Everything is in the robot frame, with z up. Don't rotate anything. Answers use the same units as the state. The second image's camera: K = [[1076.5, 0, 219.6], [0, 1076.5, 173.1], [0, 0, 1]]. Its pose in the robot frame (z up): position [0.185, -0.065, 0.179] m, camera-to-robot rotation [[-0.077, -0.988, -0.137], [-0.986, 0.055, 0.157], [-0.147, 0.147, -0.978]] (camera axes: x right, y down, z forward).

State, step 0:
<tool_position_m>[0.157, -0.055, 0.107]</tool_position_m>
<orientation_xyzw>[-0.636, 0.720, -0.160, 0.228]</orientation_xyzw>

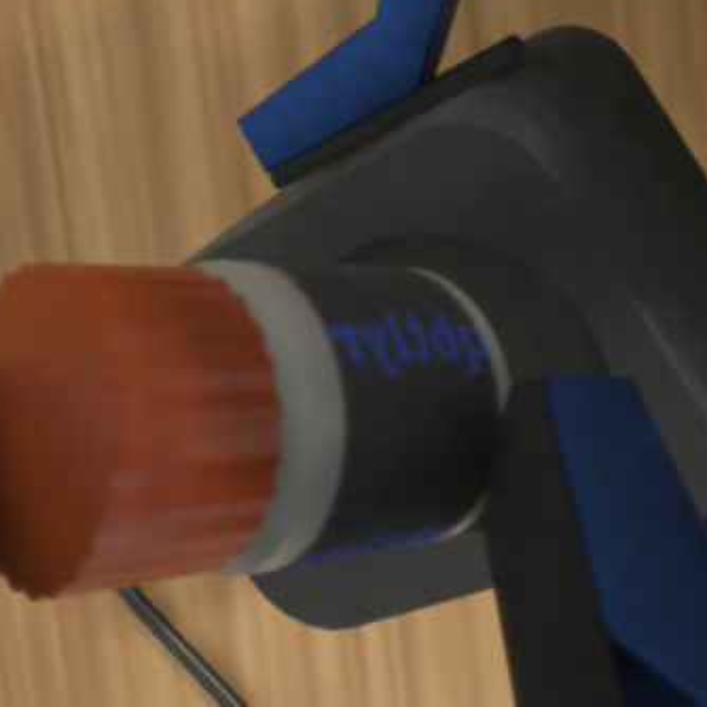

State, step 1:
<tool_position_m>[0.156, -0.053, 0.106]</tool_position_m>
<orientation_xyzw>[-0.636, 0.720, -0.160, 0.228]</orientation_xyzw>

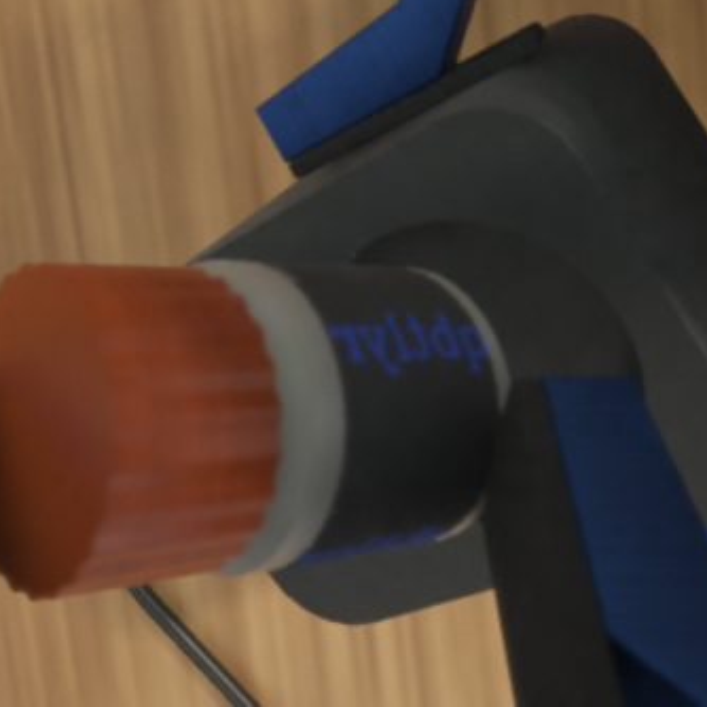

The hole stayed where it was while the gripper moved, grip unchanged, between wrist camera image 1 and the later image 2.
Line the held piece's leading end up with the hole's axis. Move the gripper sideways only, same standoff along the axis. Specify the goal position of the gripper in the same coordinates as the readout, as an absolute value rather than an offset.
[0.154, -0.054, 0.106]
